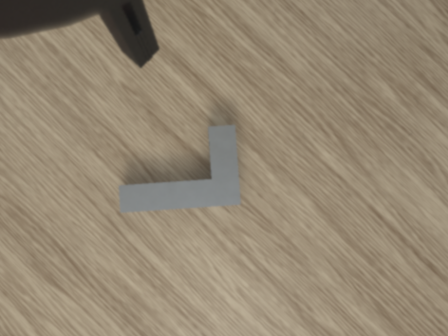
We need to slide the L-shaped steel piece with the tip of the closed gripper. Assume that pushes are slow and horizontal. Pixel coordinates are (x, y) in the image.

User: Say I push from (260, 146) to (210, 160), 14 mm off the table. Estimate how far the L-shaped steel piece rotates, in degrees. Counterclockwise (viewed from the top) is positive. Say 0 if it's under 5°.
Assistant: 11
